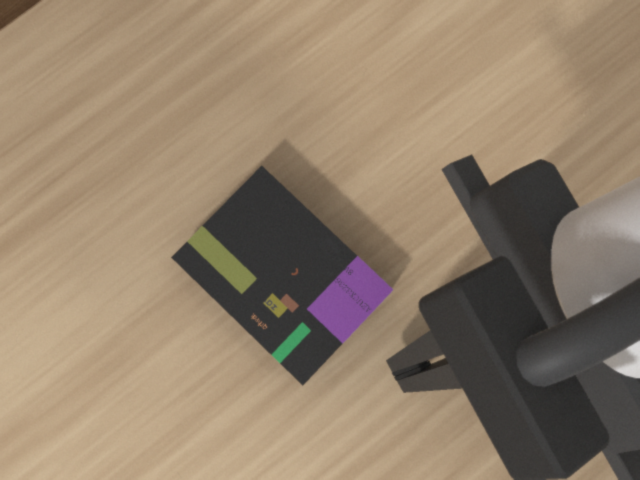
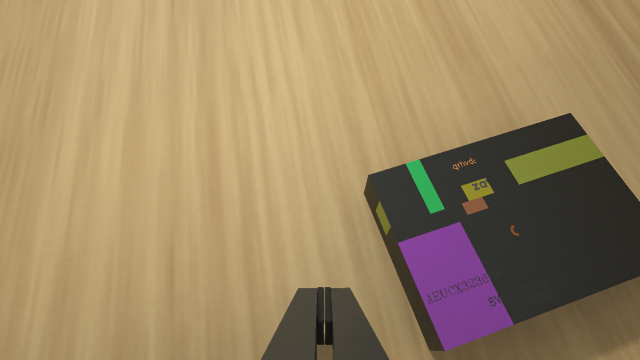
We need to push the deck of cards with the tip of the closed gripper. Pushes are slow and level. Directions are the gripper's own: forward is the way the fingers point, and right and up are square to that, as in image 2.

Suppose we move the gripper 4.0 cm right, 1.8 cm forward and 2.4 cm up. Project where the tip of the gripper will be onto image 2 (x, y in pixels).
(432, 210)

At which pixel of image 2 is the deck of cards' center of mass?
(505, 222)

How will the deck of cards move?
It slides, and turns clockwise by about 15° (seen from above).
